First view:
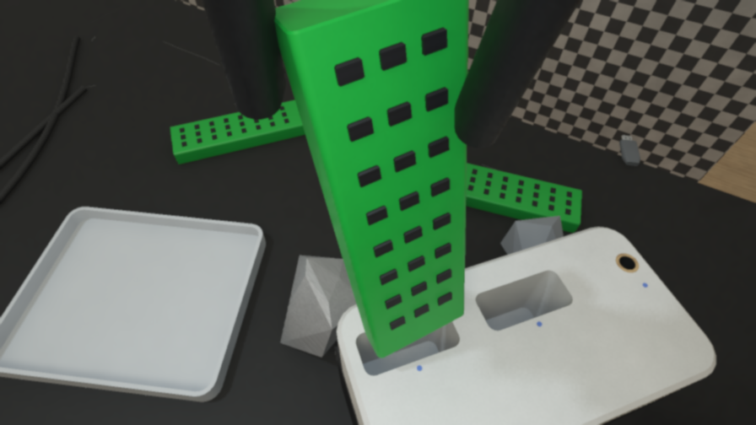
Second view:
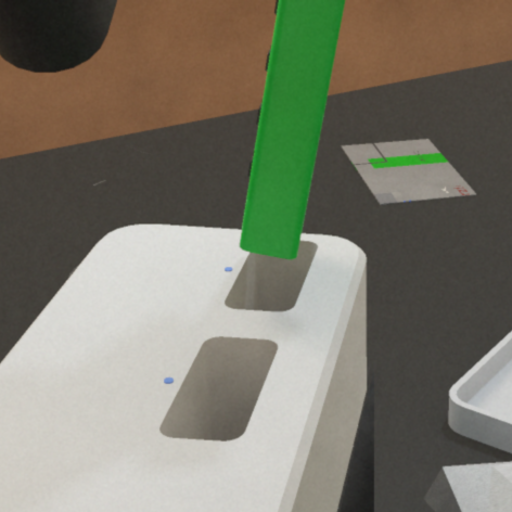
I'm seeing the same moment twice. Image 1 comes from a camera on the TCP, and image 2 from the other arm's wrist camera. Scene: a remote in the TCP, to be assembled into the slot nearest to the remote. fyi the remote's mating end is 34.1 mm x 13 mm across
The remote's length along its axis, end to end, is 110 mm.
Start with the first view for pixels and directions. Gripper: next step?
Tilt the remote's top 10° right and 6° towards the camera, pivoting on its tip. Roll it 7° clockwise, as seen from its top. Move the remote 1.9 mm towards the camera. Then push it straight in.
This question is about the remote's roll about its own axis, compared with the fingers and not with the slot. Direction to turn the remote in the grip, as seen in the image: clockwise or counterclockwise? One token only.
clockwise
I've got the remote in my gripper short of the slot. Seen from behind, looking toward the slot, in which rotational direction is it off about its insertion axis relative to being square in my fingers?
Counter-clockwise
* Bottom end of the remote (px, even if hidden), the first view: x=414, y=322
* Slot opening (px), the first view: x=407, y=340
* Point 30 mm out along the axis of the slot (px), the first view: x=414, y=306
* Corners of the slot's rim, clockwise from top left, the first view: x=353, y=336, x=444, y=305, x=463, y=343, x=367, y=378
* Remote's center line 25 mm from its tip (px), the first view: x=408, y=280
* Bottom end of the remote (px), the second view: x=273, y=228
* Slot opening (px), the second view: x=273, y=272
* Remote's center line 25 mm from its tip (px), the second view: x=291, y=127
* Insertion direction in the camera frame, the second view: [-0.05, 0.87, 0.50]
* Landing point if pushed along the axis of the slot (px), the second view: x=276, y=276
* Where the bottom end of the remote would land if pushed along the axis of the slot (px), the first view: x=411, y=335
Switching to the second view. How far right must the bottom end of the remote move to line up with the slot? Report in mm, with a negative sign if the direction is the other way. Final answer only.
-0.5
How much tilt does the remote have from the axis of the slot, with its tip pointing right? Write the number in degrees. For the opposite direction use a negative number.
-12
